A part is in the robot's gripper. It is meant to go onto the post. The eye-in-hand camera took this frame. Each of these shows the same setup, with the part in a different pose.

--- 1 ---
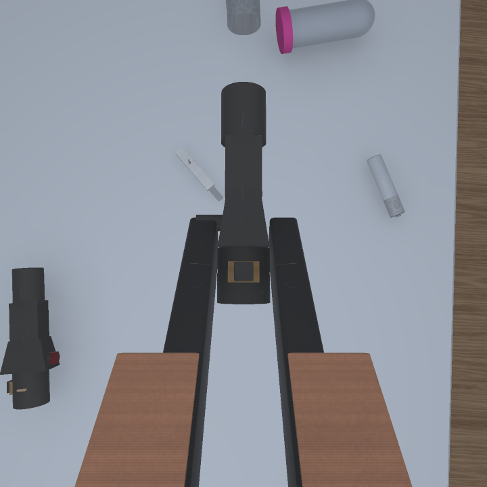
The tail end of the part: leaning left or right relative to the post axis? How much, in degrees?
Left, 2°

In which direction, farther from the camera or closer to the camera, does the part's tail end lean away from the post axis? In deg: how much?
0°

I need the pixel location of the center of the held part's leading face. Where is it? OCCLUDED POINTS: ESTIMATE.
(243, 92)

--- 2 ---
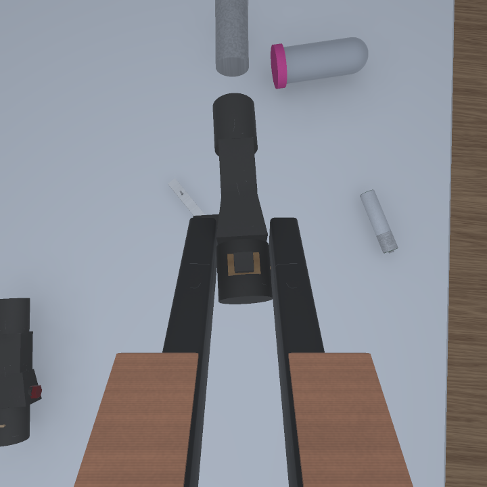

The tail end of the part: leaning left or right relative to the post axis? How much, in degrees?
Right, 2°

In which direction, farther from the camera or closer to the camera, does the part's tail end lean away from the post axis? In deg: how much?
Closer, 8°

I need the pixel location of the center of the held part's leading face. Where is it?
(233, 106)

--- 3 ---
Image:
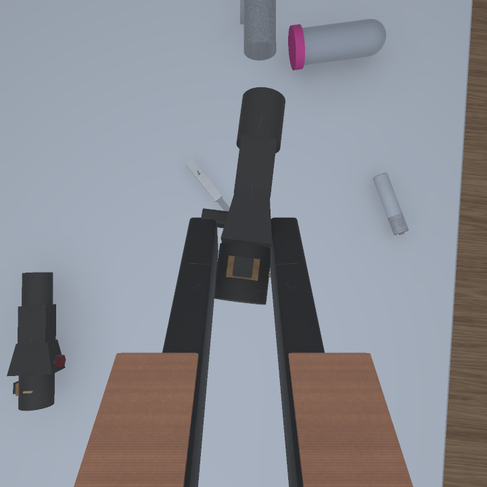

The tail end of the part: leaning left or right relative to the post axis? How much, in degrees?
Left, 7°

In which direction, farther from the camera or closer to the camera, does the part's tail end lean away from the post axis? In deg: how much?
Closer, 5°

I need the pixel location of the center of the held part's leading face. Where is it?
(264, 99)

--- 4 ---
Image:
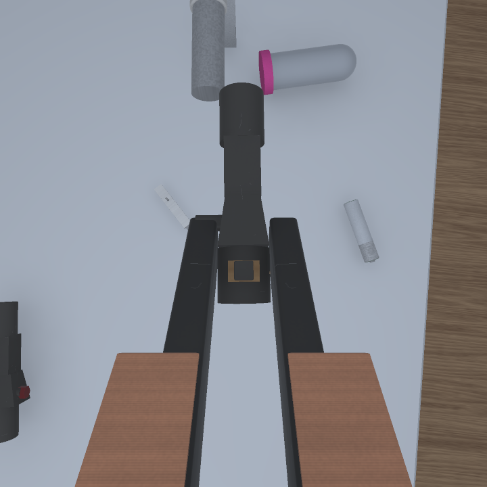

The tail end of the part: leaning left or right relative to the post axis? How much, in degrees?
Right, 1°

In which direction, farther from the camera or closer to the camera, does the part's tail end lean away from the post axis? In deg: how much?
Closer, 1°

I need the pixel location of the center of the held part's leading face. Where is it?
(241, 93)
